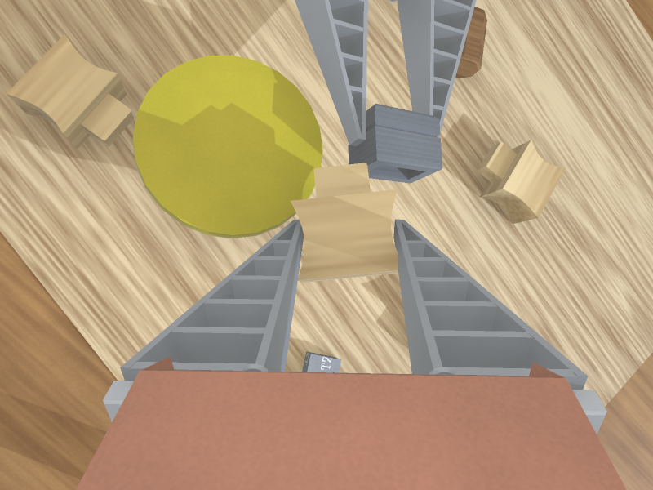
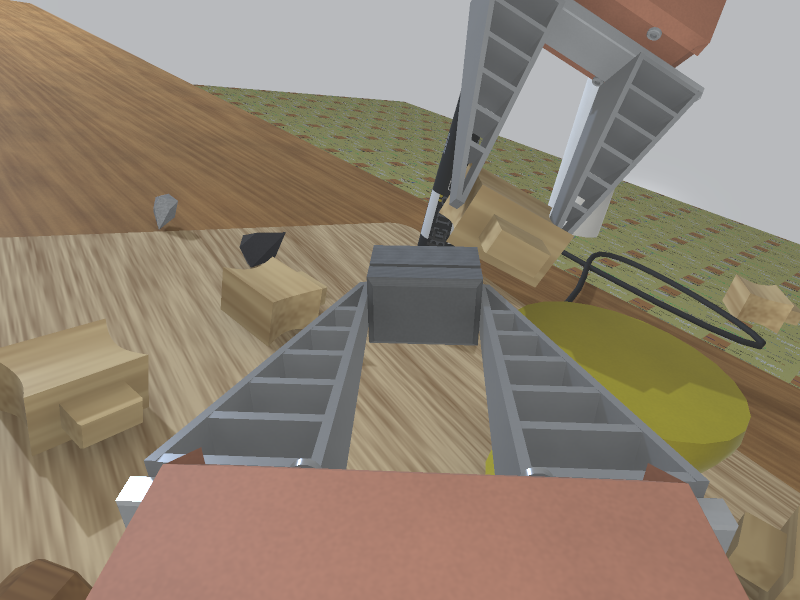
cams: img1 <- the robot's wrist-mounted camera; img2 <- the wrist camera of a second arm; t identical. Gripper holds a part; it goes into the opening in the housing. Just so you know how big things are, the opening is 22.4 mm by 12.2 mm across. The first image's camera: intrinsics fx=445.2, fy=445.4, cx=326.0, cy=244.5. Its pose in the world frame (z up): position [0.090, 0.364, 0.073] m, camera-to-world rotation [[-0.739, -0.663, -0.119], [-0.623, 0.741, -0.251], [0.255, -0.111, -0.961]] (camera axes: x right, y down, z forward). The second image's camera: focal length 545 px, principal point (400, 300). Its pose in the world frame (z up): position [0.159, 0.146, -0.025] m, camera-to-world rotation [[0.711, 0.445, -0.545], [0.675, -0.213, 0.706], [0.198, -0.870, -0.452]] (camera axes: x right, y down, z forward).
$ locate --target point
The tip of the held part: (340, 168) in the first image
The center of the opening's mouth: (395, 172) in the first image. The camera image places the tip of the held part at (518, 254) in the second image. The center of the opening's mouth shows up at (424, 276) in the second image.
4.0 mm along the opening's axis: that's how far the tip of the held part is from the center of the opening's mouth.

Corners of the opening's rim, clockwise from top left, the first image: (364, 174), (380, 165), (425, 171), (408, 179)
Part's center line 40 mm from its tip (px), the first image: (351, 275)
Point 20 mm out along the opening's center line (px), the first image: (397, 219)
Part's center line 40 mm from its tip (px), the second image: (495, 210)
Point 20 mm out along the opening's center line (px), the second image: (425, 251)
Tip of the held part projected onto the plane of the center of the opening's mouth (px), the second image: (520, 259)
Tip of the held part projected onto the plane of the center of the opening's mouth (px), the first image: (340, 158)
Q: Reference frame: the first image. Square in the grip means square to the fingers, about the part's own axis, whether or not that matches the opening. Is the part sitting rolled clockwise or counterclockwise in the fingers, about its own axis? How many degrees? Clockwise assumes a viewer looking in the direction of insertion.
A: Counterclockwise, 0.2 degrees
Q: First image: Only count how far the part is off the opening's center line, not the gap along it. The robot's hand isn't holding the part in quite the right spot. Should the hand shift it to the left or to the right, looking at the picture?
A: It should shift it to the right.
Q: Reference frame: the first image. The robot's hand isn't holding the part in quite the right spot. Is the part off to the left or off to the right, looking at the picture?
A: It's off to the left.
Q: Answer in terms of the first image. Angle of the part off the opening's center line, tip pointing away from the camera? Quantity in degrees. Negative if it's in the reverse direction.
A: -2.2
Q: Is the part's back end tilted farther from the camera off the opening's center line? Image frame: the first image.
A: Yes
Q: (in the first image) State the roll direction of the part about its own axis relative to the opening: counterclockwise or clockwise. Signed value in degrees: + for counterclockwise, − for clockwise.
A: 29.2
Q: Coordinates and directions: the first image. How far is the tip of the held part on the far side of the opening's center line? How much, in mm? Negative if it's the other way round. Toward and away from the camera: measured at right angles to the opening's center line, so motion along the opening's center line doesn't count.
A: -21.5
